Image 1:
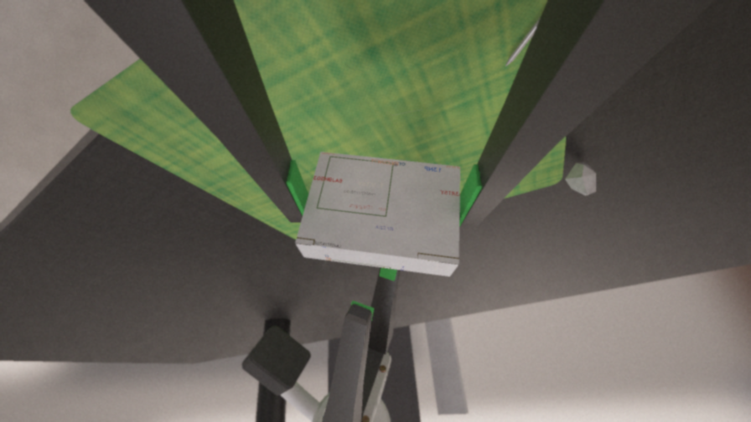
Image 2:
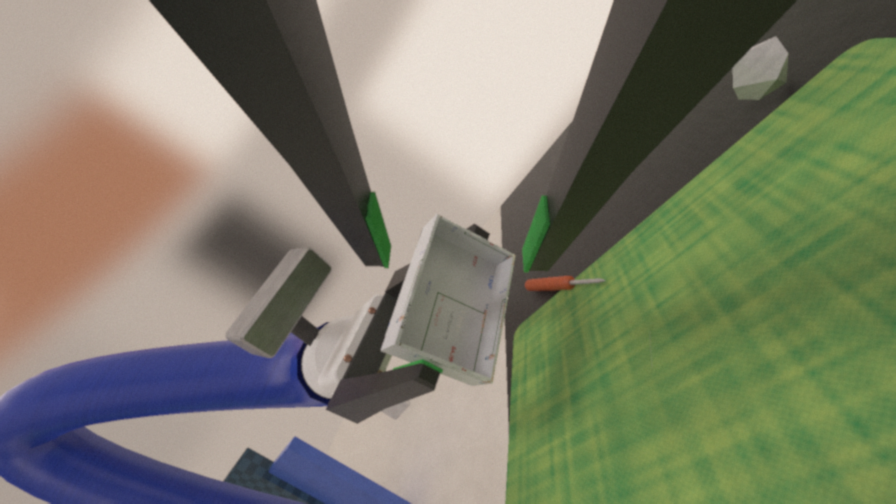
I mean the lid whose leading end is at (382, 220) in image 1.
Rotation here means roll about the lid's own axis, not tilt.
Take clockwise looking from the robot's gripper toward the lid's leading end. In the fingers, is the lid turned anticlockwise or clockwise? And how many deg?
clockwise, 6°
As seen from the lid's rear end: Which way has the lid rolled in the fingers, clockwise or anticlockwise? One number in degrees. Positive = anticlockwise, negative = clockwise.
-6
